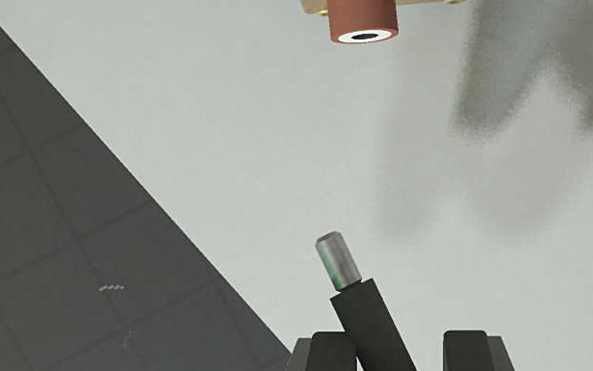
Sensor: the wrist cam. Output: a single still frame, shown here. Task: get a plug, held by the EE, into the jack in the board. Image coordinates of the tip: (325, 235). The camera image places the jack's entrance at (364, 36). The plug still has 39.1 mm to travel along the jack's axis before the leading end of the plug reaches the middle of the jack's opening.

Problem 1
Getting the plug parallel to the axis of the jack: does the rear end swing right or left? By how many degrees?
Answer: 19 deg left
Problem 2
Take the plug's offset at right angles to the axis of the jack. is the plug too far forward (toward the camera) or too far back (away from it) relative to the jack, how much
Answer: too far forward, 12 mm
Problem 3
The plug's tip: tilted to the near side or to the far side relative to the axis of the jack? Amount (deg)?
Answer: 3 deg to the far side
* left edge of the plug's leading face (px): (316, 239)
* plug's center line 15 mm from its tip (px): (360, 307)
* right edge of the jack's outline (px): (378, 35)
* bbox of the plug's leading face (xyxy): [316, 230, 335, 239]
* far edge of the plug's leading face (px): (326, 235)
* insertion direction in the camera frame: [-0.11, -0.99, 0.02]
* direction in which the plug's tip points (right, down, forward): [-0.44, -0.90, 0.04]
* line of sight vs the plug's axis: 88 deg
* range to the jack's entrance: 16.9 cm
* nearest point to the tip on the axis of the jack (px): (385, 226)
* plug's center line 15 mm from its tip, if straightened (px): (334, 314)
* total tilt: 20 deg
